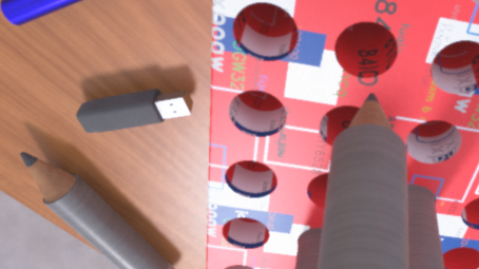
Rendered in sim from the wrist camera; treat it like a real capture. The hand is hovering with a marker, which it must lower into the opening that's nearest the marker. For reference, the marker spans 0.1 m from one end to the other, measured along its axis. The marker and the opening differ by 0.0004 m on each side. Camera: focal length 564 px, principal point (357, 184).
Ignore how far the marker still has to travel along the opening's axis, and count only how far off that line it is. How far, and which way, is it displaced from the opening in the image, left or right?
1.3 mm right
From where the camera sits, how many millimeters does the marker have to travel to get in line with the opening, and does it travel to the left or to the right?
1.3 mm, to the left
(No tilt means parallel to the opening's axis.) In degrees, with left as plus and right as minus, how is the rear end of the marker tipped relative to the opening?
+3°
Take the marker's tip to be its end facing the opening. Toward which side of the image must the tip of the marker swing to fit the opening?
Left
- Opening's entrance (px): (366, 50)
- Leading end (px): (371, 95)
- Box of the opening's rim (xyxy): [334, 21, 397, 78]
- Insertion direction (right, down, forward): [0.00, -0.69, 0.72]
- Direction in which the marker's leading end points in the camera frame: [0.05, -0.73, 0.69]
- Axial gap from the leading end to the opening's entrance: 24.3 mm
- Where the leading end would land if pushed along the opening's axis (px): (370, 49)
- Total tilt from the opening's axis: 4 deg
